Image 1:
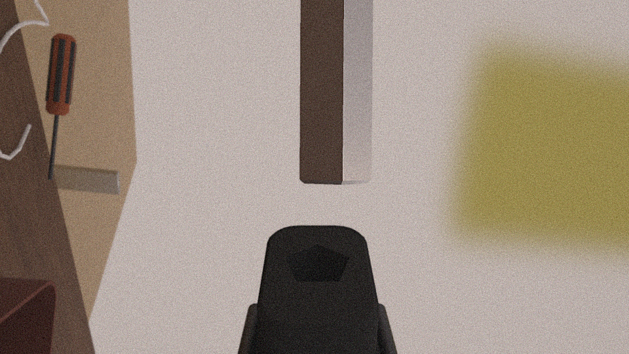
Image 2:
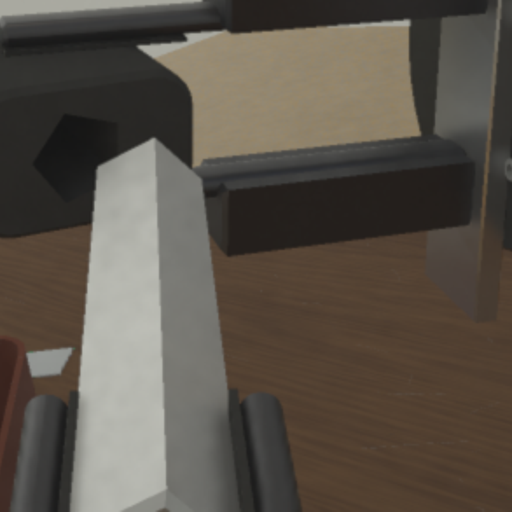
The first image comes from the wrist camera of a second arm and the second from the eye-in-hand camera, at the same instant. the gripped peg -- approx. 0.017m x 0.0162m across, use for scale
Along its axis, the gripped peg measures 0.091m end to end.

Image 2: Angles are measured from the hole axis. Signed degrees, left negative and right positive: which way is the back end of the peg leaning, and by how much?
-23°

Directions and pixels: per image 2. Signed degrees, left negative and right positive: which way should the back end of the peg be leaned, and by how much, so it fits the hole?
+23°

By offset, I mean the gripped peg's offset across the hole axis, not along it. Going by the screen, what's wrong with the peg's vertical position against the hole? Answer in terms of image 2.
It's high

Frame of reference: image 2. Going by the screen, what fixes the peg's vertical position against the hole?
Bring it lower

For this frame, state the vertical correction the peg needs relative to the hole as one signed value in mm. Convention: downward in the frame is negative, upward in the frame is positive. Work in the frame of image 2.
-4 mm

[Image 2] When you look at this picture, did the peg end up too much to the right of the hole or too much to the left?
right

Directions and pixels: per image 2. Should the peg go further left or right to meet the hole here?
left

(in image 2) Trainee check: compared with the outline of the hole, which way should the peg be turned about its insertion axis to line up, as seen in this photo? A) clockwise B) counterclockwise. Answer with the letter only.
B
